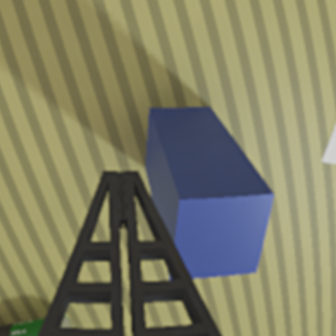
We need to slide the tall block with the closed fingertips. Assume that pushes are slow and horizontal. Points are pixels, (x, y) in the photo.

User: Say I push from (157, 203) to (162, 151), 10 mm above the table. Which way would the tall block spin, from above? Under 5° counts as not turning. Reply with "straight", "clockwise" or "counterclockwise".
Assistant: clockwise
